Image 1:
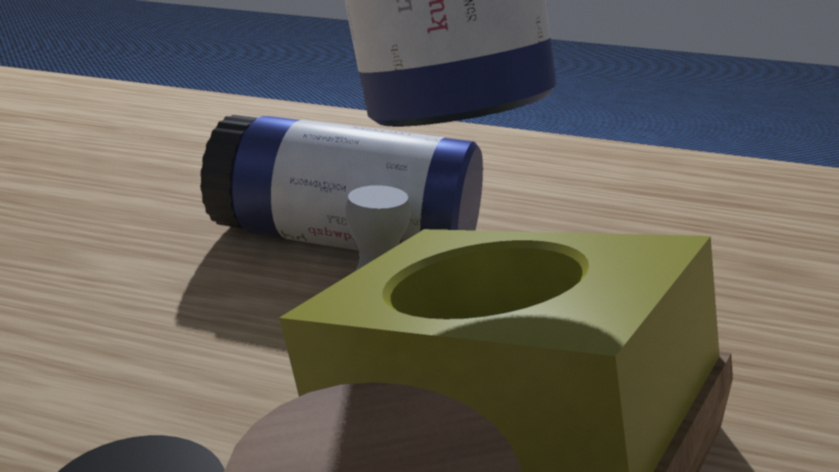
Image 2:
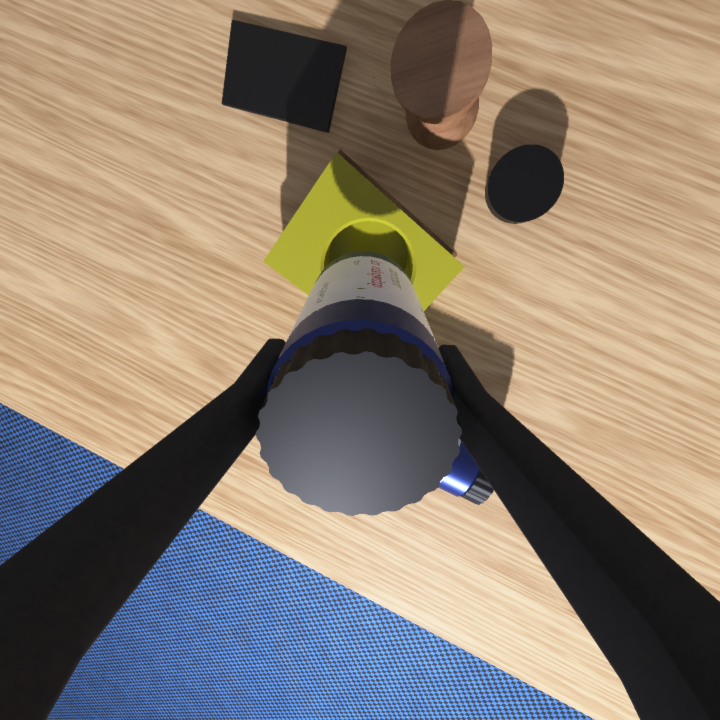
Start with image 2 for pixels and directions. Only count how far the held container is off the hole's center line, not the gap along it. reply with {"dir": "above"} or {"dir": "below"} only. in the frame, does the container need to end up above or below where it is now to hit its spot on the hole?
{"dir": "above"}
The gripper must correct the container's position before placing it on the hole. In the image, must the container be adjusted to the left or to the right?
To the right
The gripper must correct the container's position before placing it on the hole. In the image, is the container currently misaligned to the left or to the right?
To the left
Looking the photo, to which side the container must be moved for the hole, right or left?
Right
